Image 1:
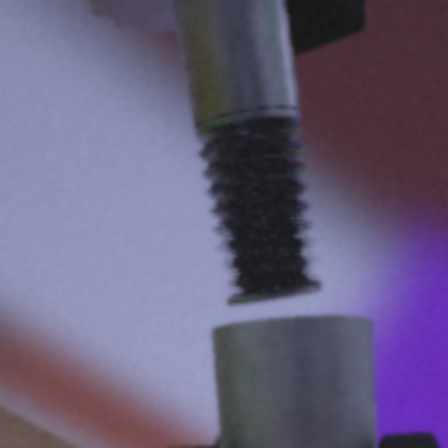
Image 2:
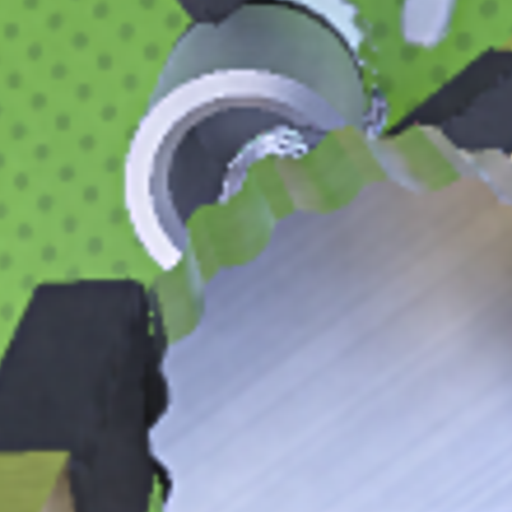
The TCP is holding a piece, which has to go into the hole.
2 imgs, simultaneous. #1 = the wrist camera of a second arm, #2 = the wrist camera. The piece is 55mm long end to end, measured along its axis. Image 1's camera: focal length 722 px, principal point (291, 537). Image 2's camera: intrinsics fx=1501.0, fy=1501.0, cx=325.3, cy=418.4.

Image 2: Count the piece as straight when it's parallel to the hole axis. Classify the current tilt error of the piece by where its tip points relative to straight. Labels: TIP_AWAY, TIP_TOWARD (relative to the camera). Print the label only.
TIP_AWAY
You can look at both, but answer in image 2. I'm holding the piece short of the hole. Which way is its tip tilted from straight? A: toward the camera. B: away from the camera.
B
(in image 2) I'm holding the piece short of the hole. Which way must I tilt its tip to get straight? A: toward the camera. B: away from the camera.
A
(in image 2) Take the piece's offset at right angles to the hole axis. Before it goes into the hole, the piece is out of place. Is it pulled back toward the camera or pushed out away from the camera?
Pulled back
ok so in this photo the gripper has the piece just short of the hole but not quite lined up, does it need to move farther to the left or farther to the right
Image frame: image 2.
farther to the left
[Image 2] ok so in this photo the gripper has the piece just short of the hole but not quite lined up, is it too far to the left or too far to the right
too far to the right
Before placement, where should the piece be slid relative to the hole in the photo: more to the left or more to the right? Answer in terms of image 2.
It should be slid more to the left.
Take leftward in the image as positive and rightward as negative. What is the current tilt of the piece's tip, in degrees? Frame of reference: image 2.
11°
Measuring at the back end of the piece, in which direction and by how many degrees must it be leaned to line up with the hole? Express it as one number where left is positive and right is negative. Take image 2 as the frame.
+11°
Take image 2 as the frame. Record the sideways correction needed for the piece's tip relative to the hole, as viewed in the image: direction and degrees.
Right, 11°
